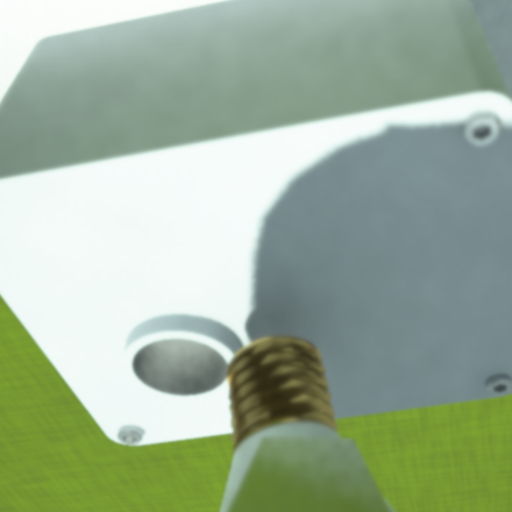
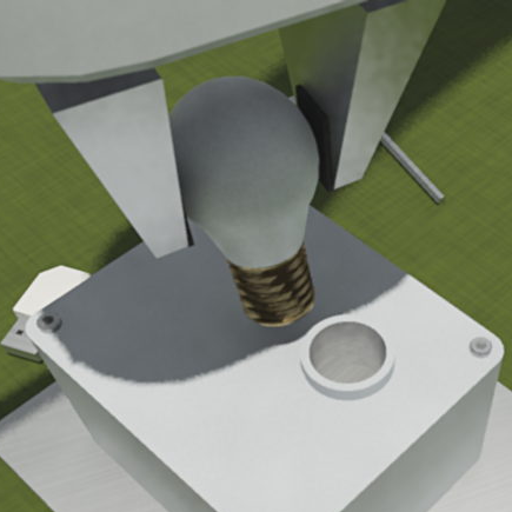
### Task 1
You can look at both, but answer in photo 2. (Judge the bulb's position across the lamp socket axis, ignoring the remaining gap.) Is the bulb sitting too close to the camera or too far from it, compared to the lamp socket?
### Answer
Too far

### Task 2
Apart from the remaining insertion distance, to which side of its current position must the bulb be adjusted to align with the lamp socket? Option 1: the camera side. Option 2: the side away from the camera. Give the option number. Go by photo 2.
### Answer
1

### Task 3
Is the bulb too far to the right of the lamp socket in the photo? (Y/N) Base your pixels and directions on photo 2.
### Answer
N

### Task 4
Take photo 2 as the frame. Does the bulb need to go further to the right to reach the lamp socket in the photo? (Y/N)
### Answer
Y

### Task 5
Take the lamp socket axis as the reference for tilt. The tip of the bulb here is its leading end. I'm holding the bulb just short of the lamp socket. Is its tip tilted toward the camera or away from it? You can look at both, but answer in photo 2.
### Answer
Toward the camera.

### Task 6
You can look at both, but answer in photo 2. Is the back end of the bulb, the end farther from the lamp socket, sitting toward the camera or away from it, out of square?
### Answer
Away from it

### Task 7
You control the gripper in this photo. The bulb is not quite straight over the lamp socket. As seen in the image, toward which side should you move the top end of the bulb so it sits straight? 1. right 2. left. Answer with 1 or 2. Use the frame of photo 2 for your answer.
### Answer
1
